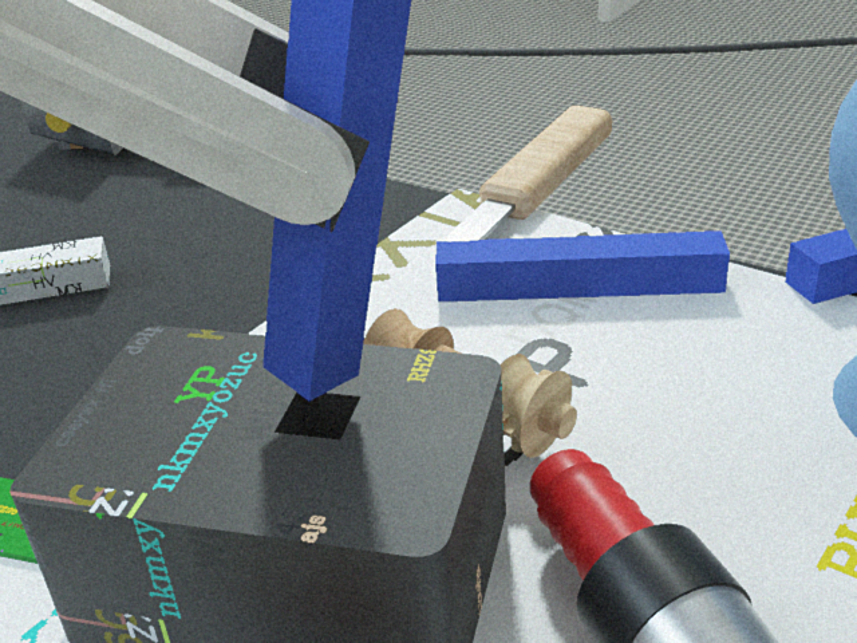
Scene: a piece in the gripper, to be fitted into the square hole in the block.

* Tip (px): (311, 371)
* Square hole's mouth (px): (318, 414)
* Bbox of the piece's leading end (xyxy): [262, 343, 358, 401]
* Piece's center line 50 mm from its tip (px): (333, 163)
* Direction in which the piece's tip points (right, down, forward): [-0.15, 0.83, 0.54]
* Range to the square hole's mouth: 23.4 cm
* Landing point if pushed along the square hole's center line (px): (316, 404)
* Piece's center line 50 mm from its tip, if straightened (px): (277, 162)

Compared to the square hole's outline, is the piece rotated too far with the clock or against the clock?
with

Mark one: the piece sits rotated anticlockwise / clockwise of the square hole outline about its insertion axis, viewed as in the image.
clockwise

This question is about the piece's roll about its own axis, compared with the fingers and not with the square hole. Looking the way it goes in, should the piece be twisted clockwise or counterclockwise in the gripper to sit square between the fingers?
It should be twisted counterclockwise in the gripper.

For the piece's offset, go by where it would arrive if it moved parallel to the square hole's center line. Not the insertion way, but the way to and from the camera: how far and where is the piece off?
4 mm too far from the camera
